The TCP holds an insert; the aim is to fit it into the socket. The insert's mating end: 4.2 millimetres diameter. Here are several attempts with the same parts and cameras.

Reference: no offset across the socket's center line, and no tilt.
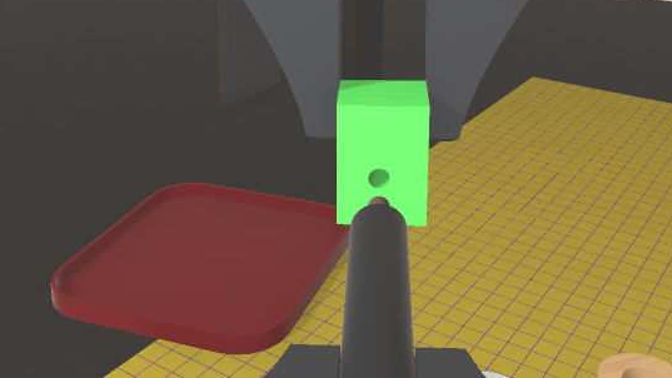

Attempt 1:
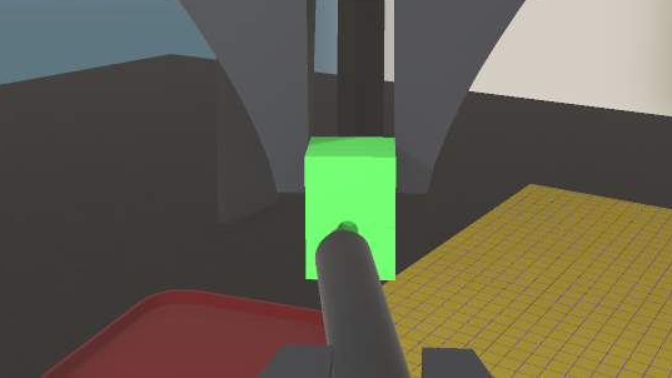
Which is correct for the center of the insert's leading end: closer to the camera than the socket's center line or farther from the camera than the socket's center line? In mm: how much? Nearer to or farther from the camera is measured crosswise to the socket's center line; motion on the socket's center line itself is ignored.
closer, 2.9 mm
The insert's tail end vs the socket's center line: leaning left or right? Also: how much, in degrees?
right, 8 degrees
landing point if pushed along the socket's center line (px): (341, 217)

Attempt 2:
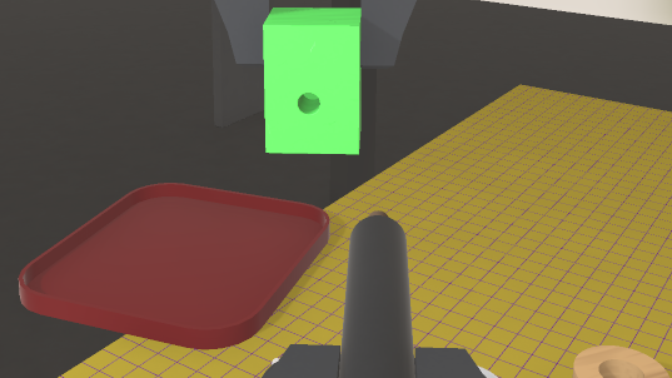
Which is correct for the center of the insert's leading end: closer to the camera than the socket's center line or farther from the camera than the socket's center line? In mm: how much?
farther, 19.1 mm
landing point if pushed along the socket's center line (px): (378, 202)

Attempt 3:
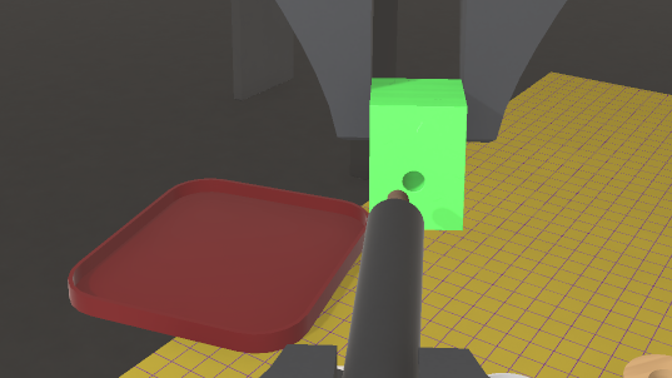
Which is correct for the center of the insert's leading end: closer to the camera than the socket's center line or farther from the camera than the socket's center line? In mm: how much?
farther, 1.0 mm
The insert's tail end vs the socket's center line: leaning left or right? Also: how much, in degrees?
left, 3 degrees
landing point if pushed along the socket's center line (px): (397, 186)

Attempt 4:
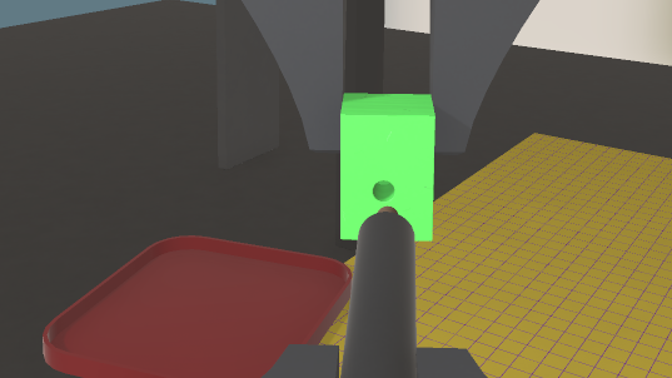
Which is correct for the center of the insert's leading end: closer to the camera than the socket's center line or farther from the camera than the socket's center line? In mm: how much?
farther, 1.9 mm
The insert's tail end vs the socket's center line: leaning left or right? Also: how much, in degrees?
left, 2 degrees
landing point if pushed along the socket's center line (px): (387, 200)

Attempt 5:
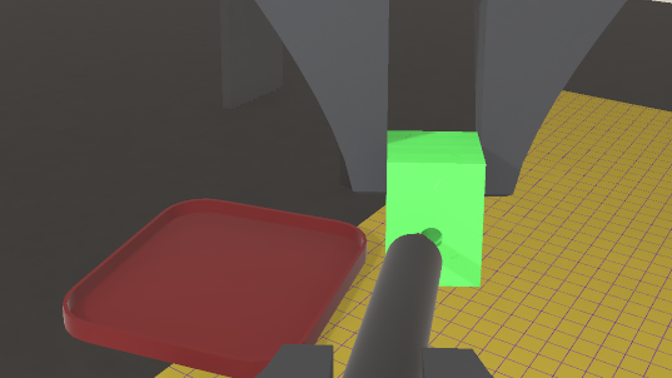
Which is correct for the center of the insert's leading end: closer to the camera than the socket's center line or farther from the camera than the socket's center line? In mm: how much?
closer, 0.3 mm
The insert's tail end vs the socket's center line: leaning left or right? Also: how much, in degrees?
left, 7 degrees
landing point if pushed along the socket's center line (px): (418, 238)

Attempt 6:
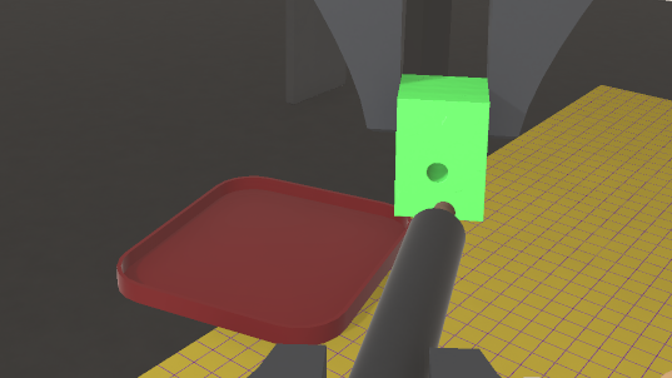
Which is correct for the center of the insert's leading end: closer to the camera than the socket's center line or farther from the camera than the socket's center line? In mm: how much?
farther, 0.7 mm
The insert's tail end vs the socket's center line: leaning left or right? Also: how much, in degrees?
left, 8 degrees
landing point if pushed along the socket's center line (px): (445, 176)

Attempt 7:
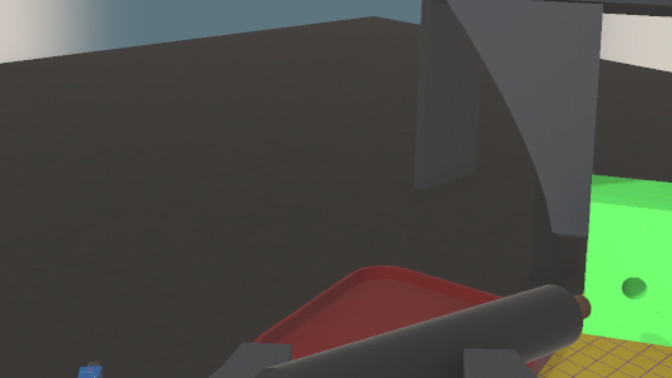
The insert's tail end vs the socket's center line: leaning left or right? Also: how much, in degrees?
left, 26 degrees
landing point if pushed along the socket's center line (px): (581, 285)
